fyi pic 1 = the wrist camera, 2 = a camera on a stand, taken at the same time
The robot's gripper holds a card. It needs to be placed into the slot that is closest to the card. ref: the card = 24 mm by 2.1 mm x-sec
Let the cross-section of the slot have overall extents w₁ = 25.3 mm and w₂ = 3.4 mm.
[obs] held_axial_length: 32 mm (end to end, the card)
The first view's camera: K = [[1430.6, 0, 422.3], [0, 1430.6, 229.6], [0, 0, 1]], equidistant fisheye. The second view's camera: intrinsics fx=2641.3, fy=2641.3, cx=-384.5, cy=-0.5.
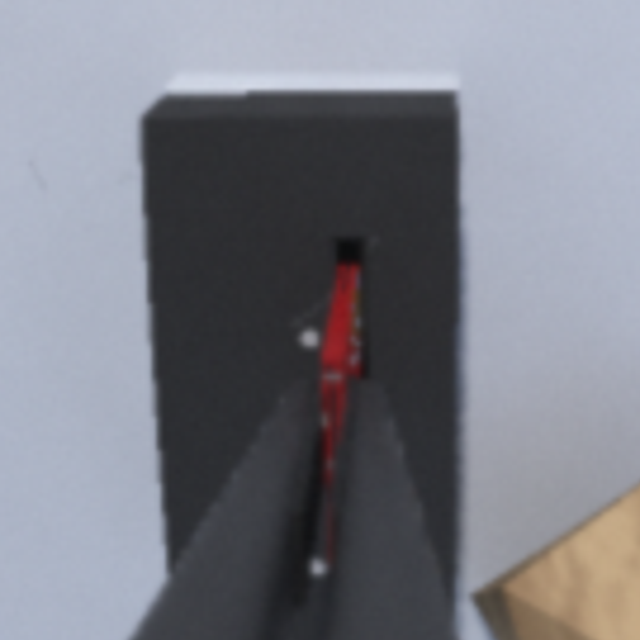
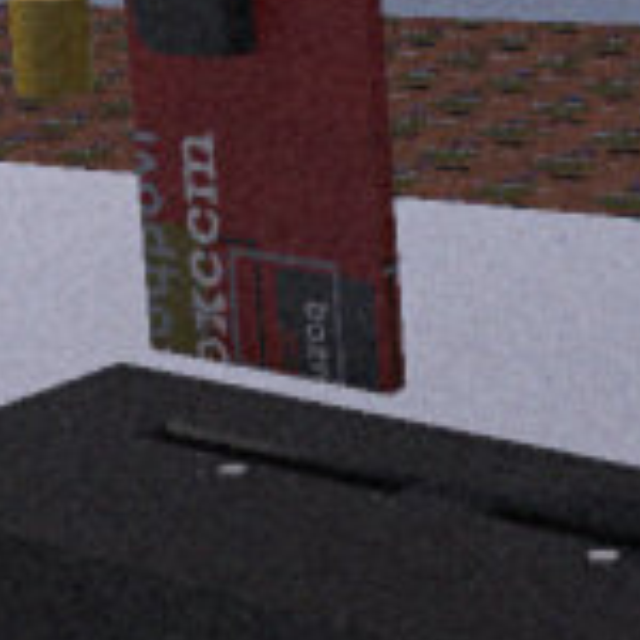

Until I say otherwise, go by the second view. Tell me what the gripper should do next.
It's lined up and straight, so push it straight in.
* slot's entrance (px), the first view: (350,337)
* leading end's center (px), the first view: (350,359)
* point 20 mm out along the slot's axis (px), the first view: (341,395)
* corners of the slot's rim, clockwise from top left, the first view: (335,241), (362,241), (365,430), (338,430)
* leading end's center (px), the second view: (273,369)
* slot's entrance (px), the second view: (273,456)
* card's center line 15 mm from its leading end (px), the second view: (260,189)
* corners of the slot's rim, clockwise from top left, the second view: (140,434), (167,424), (418,479), (391,491)
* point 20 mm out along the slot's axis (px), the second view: (257,217)
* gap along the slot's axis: 7.3 mm
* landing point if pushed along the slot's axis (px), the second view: (279,455)
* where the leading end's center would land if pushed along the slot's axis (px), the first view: (353,339)
